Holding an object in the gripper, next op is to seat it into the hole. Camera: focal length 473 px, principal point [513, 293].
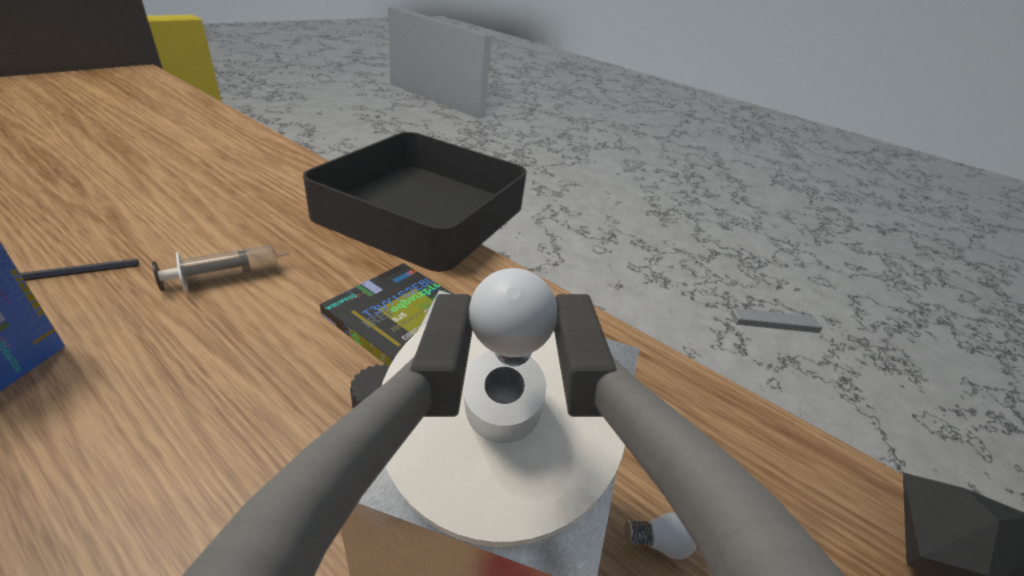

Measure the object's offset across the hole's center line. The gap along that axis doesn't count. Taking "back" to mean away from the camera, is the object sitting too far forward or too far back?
too far back
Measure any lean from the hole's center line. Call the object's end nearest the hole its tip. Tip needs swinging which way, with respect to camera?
Toward the camera.
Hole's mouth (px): [504, 384]
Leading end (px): [513, 347]
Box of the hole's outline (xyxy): [484, 366, 524, 404]
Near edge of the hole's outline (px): [503, 404]
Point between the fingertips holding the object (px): [513, 313]
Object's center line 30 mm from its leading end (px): [513, 304]
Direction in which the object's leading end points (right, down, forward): [0.00, 0.44, 0.90]
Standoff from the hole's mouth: 16.8 mm
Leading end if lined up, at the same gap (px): [505, 360]
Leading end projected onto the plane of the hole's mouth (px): [511, 373]
